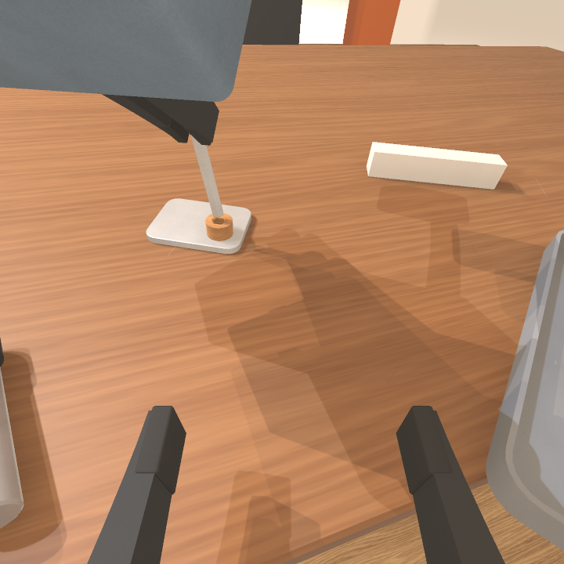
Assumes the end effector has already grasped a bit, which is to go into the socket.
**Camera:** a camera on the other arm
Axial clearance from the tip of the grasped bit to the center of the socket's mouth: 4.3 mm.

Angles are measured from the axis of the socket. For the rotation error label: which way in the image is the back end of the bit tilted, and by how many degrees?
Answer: Left, 9°
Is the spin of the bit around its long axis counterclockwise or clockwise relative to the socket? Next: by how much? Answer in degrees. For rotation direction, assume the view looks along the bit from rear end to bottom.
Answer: Can't tell exactly from this view: somewhere between 30 deg clockwise and 5 deg counterclockwise. I'd look again from closer, or from another side.
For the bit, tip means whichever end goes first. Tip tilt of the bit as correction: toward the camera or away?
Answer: As correction, the tip should be tilted 4° away from the camera.
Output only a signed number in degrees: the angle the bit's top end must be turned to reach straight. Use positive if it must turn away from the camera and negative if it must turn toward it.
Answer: -4
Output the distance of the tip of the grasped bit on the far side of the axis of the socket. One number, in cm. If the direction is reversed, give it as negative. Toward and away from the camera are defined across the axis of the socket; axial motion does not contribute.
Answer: 0.00
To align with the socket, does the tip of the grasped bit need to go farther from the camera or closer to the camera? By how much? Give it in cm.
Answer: 0.00 cm
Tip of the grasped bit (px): (218, 214)
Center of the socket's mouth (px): (219, 220)
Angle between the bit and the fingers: 44 deg
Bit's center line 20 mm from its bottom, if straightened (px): (216, 187)
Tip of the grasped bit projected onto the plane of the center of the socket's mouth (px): (218, 220)
